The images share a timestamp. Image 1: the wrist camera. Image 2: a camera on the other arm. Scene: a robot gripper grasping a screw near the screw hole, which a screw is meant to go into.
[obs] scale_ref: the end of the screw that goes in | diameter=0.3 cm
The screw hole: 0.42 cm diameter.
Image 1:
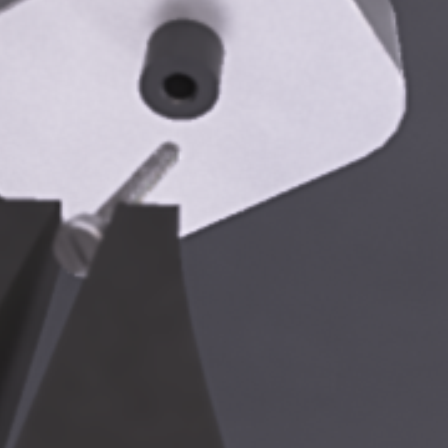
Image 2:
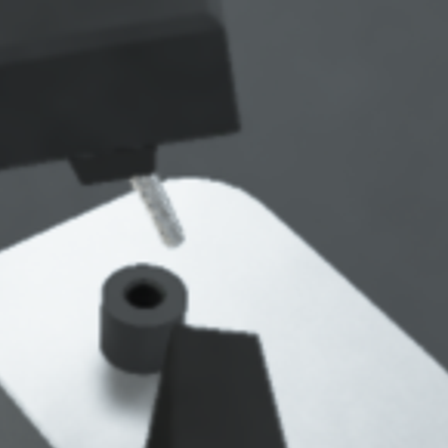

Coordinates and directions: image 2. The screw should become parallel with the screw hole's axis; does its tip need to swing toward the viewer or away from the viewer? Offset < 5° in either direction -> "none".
Toward
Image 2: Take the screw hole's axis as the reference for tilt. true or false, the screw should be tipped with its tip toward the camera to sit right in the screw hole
true
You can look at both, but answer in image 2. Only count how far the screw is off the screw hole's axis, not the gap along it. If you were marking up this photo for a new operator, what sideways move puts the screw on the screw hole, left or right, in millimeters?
Left, 3.0 mm
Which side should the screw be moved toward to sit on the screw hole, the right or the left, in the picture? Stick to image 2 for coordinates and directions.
left
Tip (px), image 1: (170, 151)
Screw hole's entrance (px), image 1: (179, 88)
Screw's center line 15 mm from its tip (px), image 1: (125, 200)
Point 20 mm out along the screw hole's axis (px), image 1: (159, 195)
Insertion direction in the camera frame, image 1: [-0.01, -0.54, 0.84]
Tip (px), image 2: (173, 238)
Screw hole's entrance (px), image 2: (144, 293)
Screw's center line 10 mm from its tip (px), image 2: (150, 190)
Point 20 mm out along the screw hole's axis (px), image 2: (151, 164)
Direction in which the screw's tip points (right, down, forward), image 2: [0.29, 0.44, 0.85]
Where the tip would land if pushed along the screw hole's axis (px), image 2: (169, 294)
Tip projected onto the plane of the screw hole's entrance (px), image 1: (178, 107)
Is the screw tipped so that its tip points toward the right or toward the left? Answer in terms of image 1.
Its tip points toward the right.
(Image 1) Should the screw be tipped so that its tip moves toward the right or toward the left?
Its tip should move toward the left.
